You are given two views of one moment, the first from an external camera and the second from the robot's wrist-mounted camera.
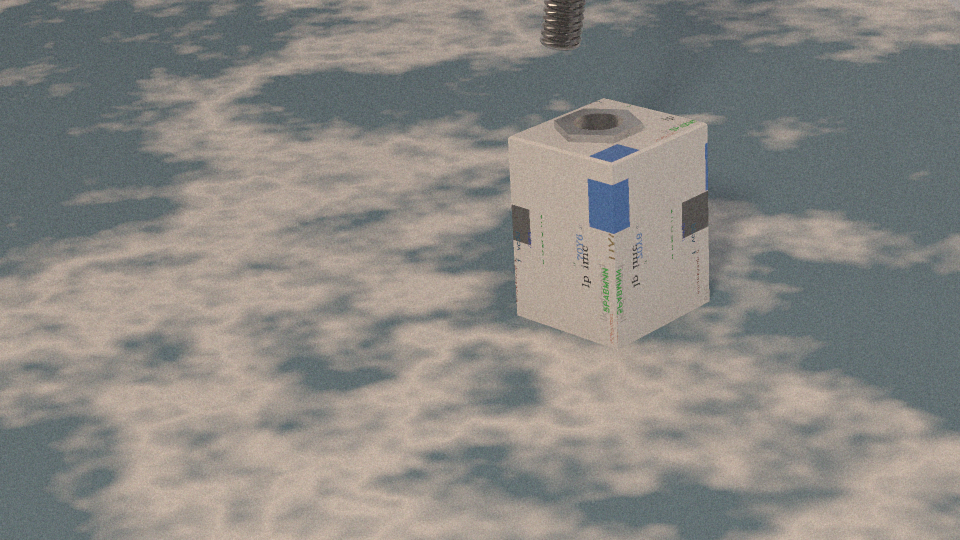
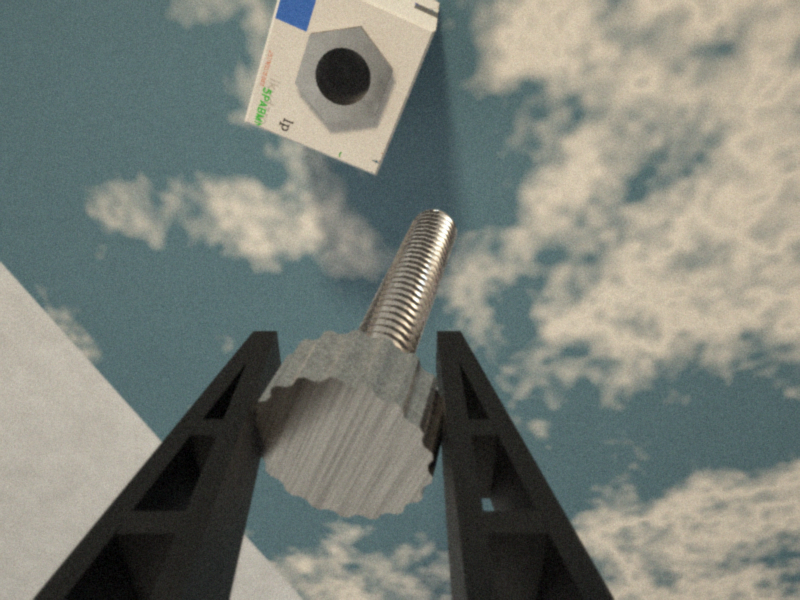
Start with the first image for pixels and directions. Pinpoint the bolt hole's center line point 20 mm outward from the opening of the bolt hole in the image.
[595, 49]
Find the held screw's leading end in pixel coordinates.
[560, 43]
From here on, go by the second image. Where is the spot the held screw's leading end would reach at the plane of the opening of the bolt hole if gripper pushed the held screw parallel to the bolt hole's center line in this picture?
[435, 214]
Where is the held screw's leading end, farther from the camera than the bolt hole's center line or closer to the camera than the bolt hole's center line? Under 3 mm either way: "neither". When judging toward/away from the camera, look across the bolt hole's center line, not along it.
Farther
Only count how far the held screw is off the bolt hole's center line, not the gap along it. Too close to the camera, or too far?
Too far.
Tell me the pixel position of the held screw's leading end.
[434, 229]
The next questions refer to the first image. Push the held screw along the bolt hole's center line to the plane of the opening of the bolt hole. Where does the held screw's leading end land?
[561, 75]
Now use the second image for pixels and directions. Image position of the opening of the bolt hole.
[343, 77]
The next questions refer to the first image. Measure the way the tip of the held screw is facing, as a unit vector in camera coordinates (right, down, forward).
[-0.09, 0.89, 0.45]
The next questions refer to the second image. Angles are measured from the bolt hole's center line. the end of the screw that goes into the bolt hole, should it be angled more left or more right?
left
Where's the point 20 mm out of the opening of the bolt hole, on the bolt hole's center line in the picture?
[329, 98]
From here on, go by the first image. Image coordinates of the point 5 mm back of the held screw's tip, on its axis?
[561, 27]
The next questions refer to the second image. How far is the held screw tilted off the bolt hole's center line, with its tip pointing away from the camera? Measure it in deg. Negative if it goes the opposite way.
-2
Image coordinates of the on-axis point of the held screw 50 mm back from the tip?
[386, 341]
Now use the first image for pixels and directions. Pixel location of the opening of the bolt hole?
[598, 121]
